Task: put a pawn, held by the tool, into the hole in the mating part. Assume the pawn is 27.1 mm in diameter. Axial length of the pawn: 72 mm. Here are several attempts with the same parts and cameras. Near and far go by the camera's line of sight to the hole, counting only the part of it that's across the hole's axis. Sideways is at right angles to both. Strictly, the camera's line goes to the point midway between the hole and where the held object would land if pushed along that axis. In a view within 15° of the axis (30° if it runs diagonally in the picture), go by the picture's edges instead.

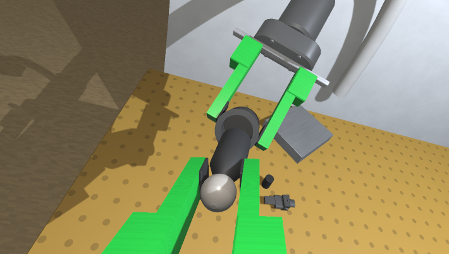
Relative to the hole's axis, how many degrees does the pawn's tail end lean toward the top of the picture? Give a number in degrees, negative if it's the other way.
-24
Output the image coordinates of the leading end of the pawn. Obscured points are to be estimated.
[235, 140]
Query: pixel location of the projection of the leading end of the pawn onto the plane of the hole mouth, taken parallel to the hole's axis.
[237, 137]
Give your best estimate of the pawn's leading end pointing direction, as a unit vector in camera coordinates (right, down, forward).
[0.14, -0.43, 0.89]

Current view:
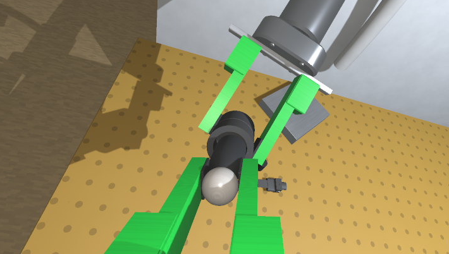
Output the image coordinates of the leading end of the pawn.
[231, 148]
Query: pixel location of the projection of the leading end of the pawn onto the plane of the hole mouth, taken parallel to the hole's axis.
[231, 148]
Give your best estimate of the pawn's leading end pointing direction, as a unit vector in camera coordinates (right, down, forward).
[0.04, -0.23, 0.97]

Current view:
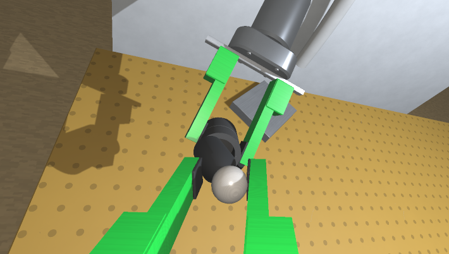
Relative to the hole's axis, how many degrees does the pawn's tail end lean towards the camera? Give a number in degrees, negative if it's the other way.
+1
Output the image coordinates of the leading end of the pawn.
[208, 150]
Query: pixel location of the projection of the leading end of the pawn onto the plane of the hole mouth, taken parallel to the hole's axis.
[209, 145]
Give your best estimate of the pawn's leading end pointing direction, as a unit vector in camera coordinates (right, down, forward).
[-0.39, -0.21, 0.90]

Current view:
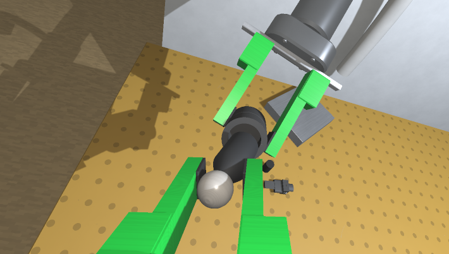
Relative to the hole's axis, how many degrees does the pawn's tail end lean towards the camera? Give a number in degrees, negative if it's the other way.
-12
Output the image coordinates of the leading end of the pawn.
[243, 145]
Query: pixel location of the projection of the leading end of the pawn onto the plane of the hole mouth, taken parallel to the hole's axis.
[244, 141]
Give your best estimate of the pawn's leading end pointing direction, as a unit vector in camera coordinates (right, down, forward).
[0.29, -0.33, 0.90]

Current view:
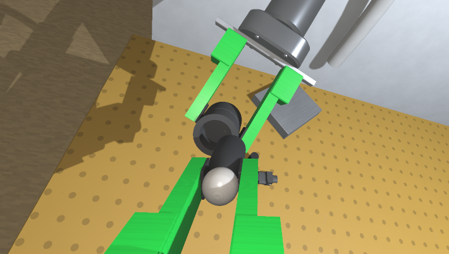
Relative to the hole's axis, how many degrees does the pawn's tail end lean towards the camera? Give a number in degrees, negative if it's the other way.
0
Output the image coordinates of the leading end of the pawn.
[230, 148]
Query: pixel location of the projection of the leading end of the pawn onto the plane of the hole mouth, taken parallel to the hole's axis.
[232, 144]
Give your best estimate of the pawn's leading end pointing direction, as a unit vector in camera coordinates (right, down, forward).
[0.03, -0.23, 0.97]

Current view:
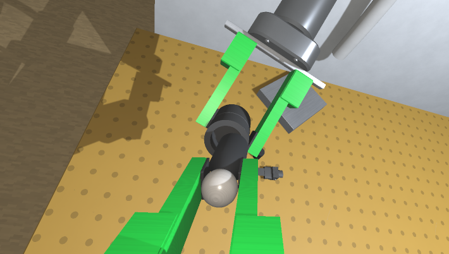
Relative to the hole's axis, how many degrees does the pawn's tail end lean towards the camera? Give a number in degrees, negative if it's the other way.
-1
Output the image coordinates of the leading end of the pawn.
[233, 146]
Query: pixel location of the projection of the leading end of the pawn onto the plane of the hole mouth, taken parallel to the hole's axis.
[234, 140]
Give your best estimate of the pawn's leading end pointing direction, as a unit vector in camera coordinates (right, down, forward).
[0.08, -0.28, 0.96]

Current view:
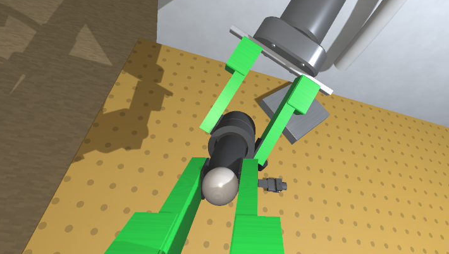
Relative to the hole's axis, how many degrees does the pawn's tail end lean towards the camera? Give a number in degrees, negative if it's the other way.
0
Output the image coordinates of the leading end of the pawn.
[230, 148]
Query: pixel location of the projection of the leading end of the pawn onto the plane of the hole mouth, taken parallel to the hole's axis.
[231, 148]
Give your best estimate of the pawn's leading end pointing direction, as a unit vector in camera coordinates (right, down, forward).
[0.03, -0.23, 0.97]

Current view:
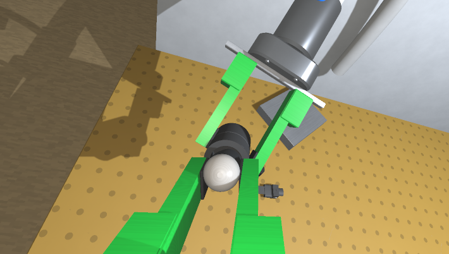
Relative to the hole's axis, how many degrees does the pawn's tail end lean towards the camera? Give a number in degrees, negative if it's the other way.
+22
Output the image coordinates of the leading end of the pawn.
[227, 164]
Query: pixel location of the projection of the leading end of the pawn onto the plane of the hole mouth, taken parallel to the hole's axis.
[228, 160]
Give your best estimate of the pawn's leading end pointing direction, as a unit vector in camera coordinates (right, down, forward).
[-0.03, 0.16, 0.99]
